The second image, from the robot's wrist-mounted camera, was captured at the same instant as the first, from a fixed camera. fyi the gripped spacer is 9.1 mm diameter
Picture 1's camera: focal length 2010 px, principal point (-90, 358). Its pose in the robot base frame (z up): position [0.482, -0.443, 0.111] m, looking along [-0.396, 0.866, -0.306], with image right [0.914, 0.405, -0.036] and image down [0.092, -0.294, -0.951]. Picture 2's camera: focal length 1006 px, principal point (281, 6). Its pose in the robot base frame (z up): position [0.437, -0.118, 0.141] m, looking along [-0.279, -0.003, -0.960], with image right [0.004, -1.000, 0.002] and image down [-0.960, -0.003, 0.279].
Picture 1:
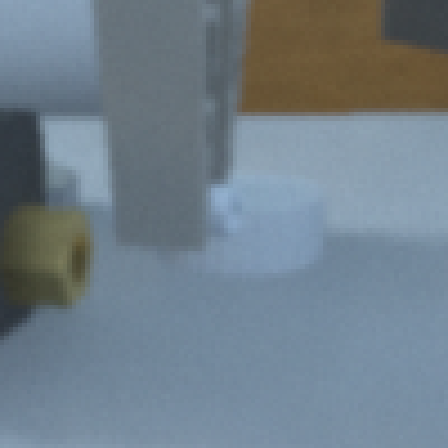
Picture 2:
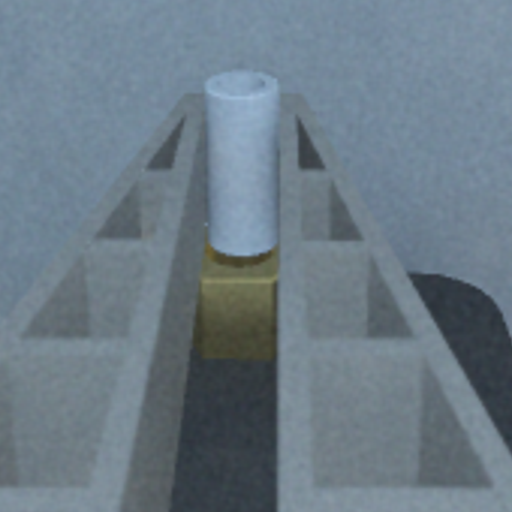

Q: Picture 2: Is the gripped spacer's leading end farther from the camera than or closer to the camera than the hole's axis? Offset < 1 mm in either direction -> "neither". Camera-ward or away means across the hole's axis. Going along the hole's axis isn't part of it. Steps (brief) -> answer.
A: Picture 2: tip at (243, 237), hole at (239, 249)
Picture 1: tip at (118, 206), hole at (79, 259)
Let g be the gap along the axis, d the offset away from picture 2's camera, and s the offset to the right in picture 2
s ≈ 0.6 mm
In picture 2 it looks 1.5 mm out along the axis: 0.87 g + 0.5 d = 1.5
In picture 1 it looks -9.9 mm across the axis (down is positive): 0.95 d + 0.31 s = -9.9
Solving: g = 7.8 mm, d = -10.6 mm
Answer: Closer

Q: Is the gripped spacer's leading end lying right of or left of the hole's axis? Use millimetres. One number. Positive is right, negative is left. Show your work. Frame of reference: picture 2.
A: Tip at (243, 237), hole at (239, 249)
Gap along the axis ≈ 7.8 mm
Pushed straight in, it lands at (244, 290)
Its miss has a component of 4.1 px right
Scale that way ≈ 7.43 px/mm
Offset = 4.1 / 7.43 = 0.6 mm
Answer: 0.6
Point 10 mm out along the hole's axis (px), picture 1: (132, 263)
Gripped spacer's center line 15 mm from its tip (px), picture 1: (201, 210)
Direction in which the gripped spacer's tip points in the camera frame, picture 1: [-0.92, -0.08, 0.39]
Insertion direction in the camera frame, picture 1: [-0.91, -0.09, 0.40]
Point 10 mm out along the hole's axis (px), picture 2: (239, 184)
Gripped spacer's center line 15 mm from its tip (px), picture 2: (242, 128)
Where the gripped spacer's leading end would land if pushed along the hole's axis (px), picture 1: (76, 203)
